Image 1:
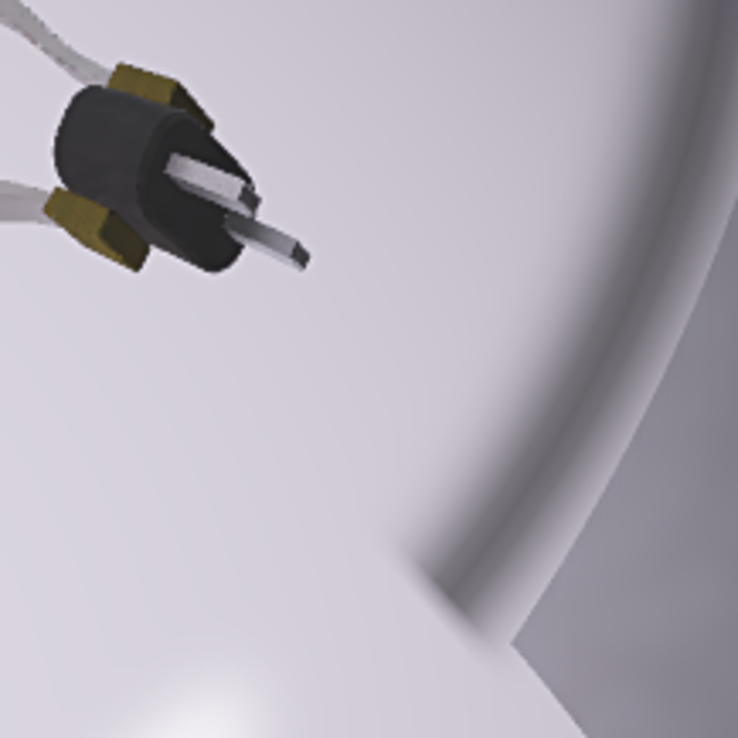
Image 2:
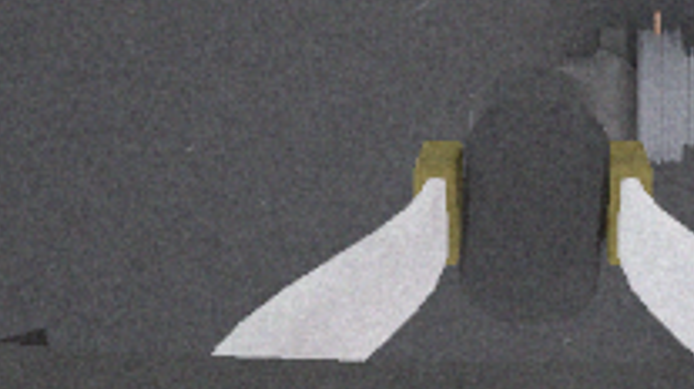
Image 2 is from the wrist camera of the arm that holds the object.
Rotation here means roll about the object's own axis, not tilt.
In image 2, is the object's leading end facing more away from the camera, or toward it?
Away

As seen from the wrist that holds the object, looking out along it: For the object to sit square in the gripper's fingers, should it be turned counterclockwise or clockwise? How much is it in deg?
Counterclockwise, 3.9 degrees

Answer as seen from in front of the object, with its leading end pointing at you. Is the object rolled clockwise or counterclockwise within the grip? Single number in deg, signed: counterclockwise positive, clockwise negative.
+3.9

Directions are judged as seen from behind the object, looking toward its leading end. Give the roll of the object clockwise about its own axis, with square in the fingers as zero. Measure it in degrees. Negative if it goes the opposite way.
+3.9
